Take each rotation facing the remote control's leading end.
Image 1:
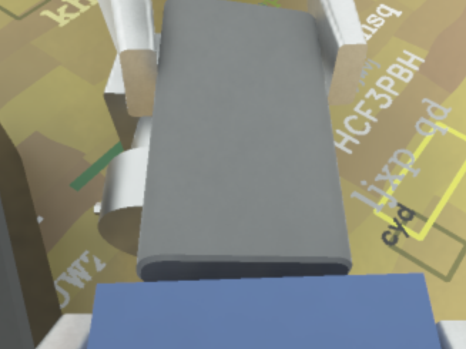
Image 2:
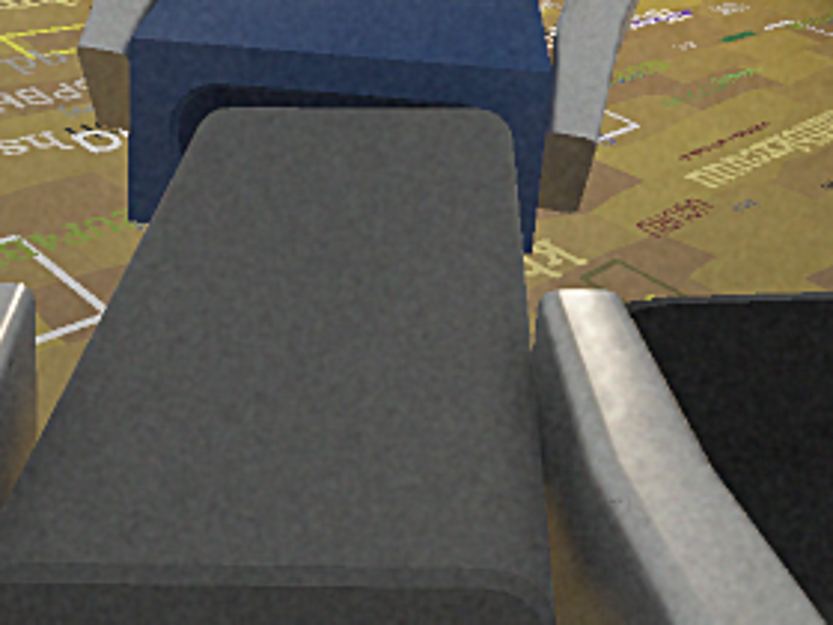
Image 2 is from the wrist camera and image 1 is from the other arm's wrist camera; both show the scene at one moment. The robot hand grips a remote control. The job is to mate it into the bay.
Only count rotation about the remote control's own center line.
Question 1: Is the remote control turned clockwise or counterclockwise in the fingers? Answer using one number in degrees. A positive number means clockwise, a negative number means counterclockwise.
5
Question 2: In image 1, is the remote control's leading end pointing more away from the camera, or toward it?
Toward
